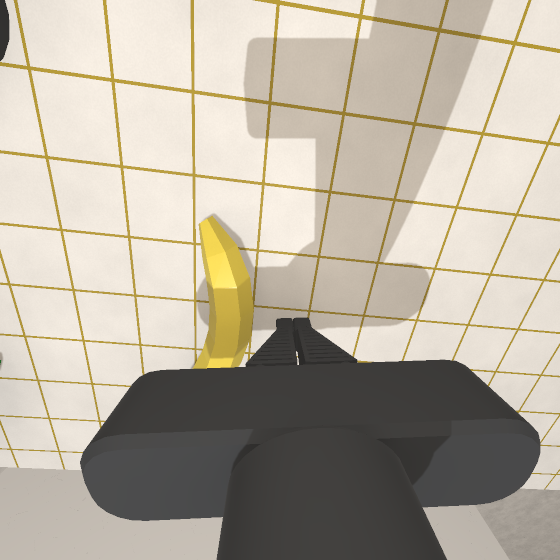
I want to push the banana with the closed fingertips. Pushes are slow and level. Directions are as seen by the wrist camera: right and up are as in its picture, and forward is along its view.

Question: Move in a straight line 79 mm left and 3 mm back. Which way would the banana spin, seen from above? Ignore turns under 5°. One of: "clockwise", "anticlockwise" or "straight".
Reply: anticlockwise

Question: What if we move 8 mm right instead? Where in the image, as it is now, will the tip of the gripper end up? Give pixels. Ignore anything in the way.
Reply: (305, 328)
